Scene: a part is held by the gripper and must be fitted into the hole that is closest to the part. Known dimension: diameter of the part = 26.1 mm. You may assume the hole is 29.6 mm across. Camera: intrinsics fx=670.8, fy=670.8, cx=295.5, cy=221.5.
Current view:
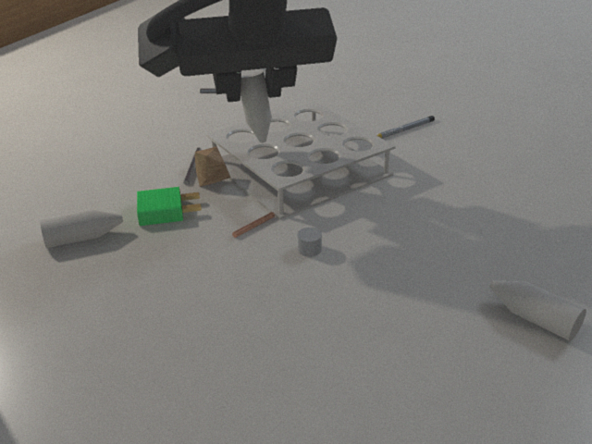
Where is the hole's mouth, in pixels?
(263, 151)

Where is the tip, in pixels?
(263, 141)

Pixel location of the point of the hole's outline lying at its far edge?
(263, 144)

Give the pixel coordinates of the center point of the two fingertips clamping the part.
(252, 91)

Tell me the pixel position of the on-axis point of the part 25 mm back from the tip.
(258, 118)

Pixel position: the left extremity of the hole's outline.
(249, 152)

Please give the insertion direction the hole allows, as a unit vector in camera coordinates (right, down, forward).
[0.02, 0.83, 0.56]

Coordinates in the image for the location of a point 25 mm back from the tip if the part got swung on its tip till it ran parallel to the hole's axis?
(261, 118)

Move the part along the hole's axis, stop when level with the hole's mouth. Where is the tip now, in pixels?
(263, 151)

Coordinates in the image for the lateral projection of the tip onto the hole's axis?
(263, 141)

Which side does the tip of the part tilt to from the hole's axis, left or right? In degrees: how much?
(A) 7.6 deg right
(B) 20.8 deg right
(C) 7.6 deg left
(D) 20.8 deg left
A

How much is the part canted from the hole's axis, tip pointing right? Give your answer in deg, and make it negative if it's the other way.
7.6

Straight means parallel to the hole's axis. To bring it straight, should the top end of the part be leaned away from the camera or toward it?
Lean it 7.0 degrees toward the camera.

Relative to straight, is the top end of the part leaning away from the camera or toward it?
It leans 7.0 degrees away from the camera.
